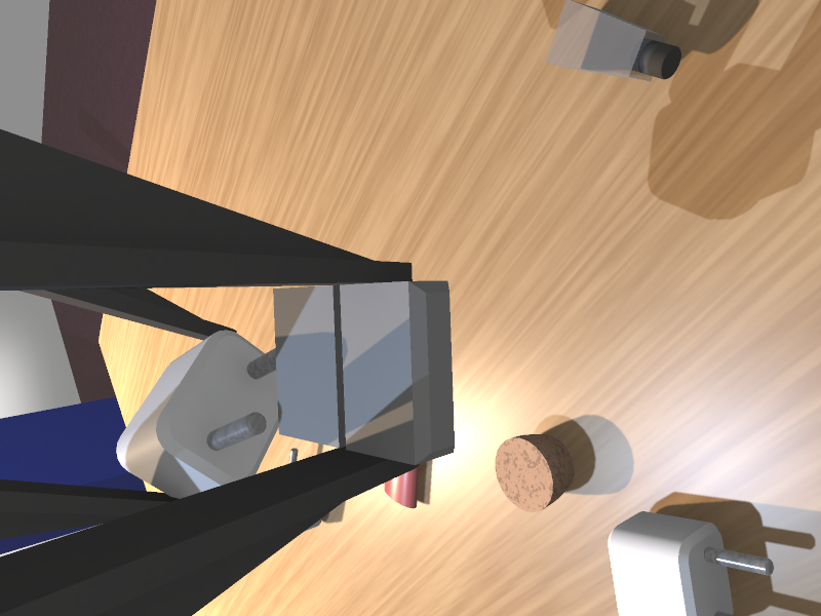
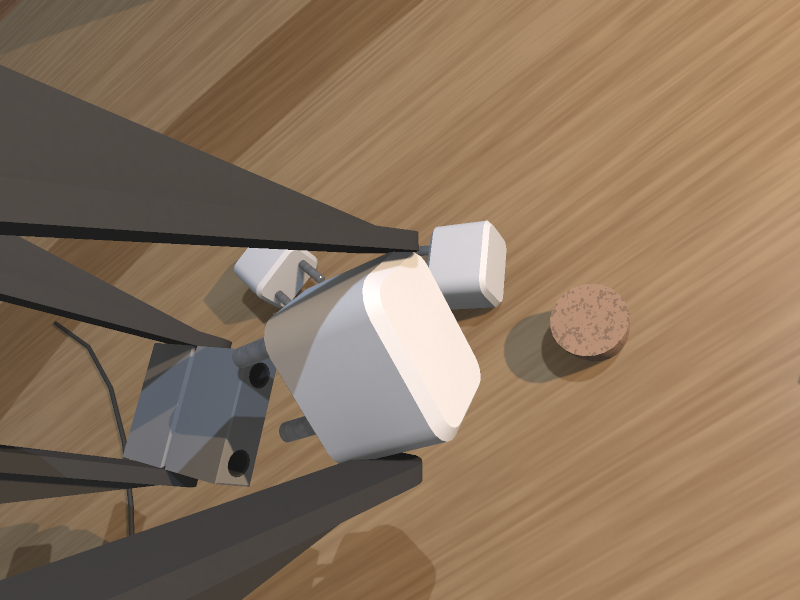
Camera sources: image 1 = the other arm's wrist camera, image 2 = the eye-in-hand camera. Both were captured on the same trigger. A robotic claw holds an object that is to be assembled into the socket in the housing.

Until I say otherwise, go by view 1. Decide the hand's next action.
Swing the object's rear end 18.9° toward the top of the picture and 3.8° to the near side, pivoting on its leading end. Twist it 43.0° clockwise, as seen from its rear end. Shift the object 5 mm toward the top of the picture. Then guide it straight in.
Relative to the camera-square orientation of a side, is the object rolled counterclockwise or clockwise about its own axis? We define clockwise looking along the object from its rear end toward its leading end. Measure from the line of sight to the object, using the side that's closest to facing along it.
Clockwise
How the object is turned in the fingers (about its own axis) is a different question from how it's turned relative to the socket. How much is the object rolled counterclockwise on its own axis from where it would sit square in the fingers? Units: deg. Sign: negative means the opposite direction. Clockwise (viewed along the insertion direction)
23.4
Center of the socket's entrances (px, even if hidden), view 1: [294, 359]
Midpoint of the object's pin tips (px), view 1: [277, 383]
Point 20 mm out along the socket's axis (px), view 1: [241, 354]
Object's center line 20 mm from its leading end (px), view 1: [230, 406]
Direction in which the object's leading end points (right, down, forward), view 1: [0.67, -0.34, -0.66]
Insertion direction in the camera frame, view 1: [0.72, -0.01, -0.69]
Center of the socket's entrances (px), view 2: [249, 418]
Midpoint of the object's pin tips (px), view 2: [262, 396]
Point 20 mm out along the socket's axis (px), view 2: [315, 430]
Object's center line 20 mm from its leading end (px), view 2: [333, 371]
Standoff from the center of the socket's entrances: 4 mm
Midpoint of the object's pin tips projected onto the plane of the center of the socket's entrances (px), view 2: [249, 394]
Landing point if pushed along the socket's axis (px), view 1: [289, 385]
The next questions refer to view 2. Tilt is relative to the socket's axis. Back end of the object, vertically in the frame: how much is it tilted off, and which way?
19.3°, up
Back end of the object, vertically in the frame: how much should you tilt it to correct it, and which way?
19.3°, down
